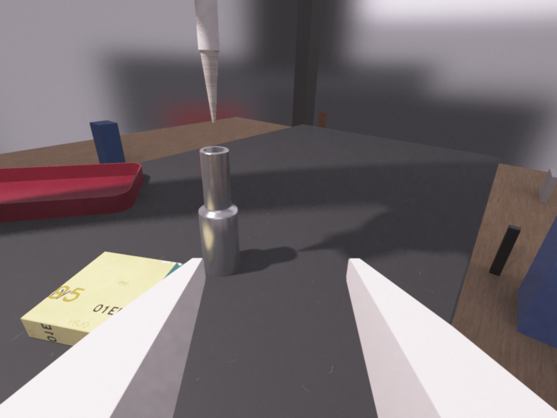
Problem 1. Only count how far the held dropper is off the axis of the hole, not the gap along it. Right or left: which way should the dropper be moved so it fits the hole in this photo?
left
